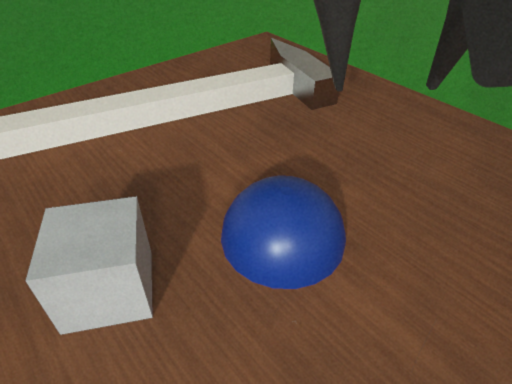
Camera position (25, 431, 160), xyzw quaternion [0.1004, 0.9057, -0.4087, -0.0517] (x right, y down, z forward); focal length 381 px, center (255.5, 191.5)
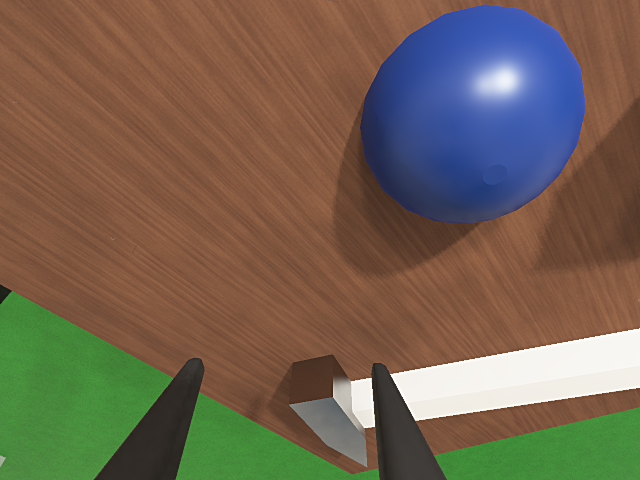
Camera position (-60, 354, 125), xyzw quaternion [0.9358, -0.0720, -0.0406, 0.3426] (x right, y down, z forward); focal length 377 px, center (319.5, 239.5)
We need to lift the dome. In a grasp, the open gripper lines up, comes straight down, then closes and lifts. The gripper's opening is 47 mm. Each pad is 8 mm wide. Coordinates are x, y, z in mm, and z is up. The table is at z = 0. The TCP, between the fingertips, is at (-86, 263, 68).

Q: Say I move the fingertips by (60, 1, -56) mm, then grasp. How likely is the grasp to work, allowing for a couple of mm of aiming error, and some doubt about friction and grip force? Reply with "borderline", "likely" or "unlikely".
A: unlikely

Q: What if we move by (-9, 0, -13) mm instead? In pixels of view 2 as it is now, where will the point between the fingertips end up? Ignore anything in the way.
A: (262, 329)

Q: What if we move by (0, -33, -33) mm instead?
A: (313, 337)
